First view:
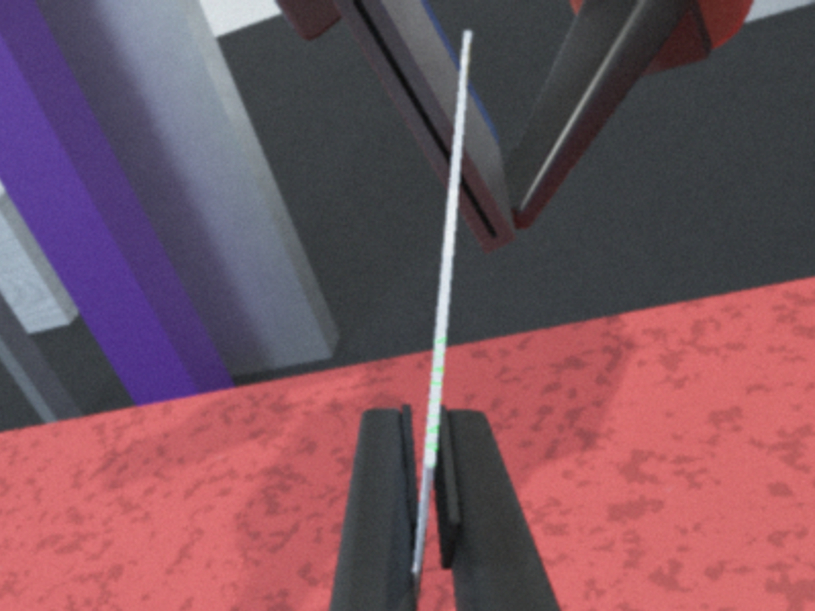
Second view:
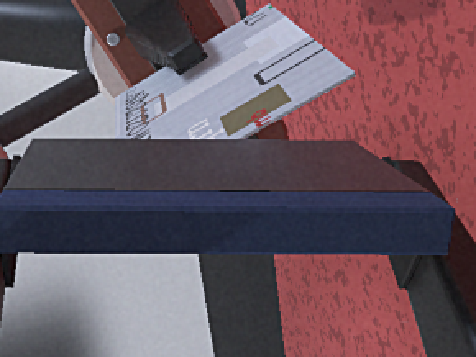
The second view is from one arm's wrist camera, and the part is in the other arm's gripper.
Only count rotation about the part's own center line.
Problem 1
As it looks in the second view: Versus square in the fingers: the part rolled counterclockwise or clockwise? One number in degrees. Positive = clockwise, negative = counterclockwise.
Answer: +2
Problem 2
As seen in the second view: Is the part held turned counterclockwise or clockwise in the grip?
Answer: Clockwise
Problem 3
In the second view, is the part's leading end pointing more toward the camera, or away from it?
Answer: Toward
